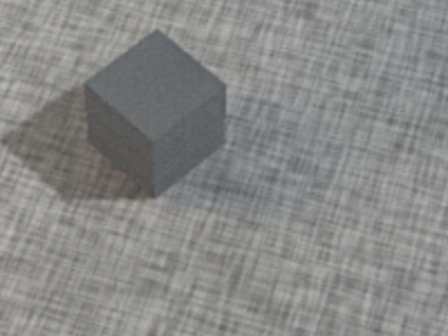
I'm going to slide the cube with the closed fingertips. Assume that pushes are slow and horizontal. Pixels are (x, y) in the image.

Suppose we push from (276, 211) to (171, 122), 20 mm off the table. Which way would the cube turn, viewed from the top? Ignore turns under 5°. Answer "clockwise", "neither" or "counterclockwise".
neither
